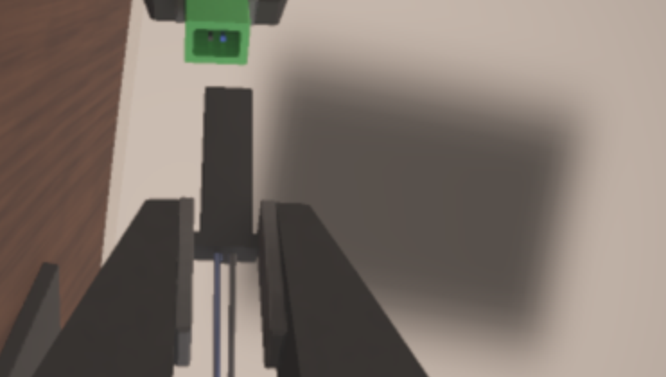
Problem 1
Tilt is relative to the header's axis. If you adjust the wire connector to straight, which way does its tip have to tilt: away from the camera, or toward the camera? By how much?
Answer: Away from the camera, 20 degrees
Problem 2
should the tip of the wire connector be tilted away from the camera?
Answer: yes
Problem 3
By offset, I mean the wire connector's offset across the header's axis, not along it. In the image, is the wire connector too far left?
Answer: No
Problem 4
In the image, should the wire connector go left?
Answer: Yes
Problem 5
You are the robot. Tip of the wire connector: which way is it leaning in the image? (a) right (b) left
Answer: a
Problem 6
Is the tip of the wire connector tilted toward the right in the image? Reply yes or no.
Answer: yes
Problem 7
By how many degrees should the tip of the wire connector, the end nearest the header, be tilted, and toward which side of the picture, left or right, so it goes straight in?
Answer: 2° to the left
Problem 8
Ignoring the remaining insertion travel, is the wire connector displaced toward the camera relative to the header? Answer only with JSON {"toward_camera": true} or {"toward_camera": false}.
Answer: {"toward_camera": false}
